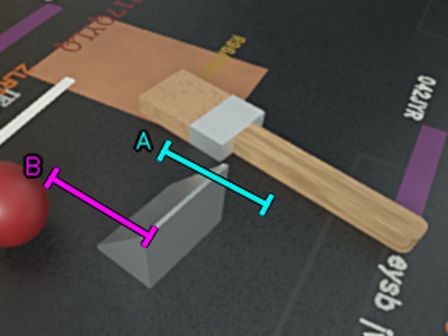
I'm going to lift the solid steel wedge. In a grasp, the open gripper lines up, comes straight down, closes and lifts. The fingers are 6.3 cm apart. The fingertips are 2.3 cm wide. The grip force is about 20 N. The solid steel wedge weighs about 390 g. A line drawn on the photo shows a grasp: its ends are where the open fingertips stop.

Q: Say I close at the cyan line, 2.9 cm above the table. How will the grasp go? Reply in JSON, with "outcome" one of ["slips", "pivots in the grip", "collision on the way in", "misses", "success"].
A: {"outcome": "pivots in the grip"}
